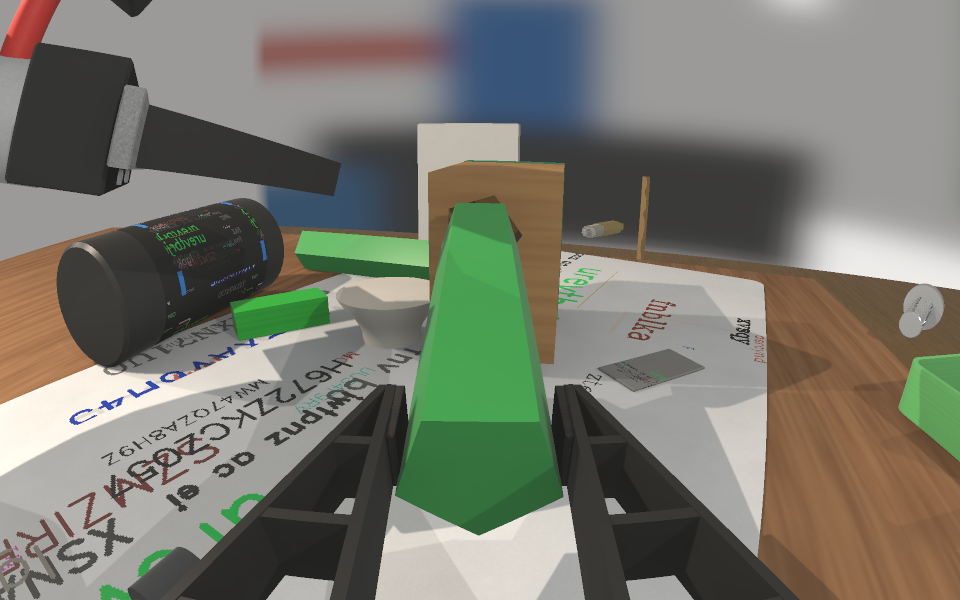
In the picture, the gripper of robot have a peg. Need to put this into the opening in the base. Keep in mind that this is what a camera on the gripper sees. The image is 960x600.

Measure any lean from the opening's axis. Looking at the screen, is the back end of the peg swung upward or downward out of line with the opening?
downward

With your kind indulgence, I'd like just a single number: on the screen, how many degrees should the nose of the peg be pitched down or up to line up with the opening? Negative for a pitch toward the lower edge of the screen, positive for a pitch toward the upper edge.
-7.3°

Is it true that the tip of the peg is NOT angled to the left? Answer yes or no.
no

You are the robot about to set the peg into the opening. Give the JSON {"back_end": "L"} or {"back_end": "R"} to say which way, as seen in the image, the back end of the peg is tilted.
{"back_end": "R"}

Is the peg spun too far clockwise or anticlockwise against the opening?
clockwise
